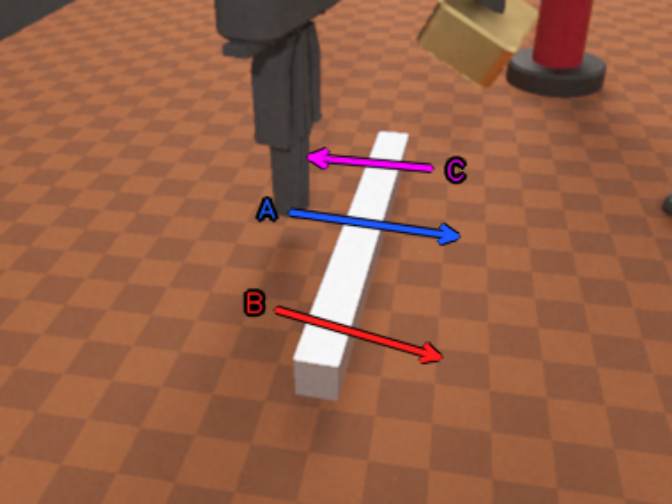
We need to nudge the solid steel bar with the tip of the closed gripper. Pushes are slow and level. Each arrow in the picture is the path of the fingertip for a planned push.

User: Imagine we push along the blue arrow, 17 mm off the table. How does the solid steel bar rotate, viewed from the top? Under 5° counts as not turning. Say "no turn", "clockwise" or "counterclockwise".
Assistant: clockwise
